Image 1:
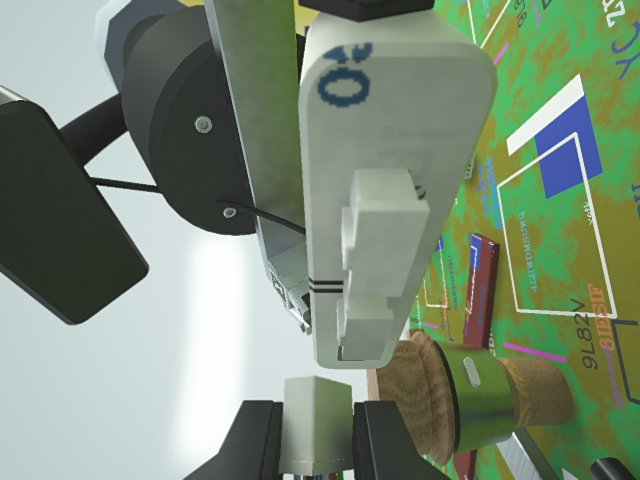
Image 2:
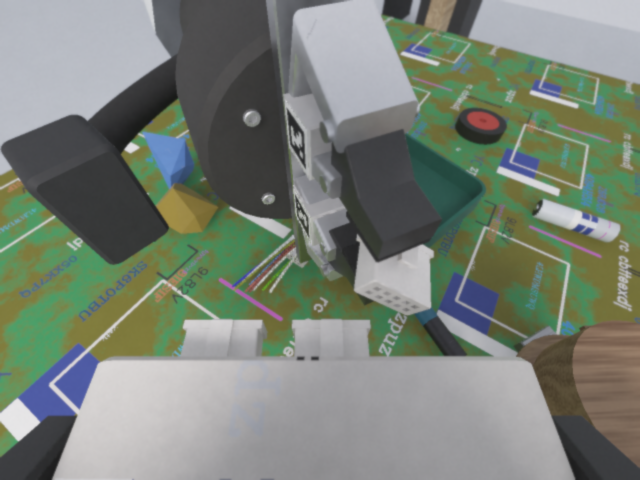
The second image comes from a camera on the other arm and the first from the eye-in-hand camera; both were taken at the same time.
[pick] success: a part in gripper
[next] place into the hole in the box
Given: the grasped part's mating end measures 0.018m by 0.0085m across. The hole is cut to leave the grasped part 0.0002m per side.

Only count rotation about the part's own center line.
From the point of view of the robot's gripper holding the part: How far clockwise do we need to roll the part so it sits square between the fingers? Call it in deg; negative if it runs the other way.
31
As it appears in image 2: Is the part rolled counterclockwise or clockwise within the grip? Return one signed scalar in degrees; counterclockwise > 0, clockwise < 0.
-31
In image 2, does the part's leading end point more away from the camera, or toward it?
Toward
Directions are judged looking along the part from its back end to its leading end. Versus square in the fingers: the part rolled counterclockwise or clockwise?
Counterclockwise
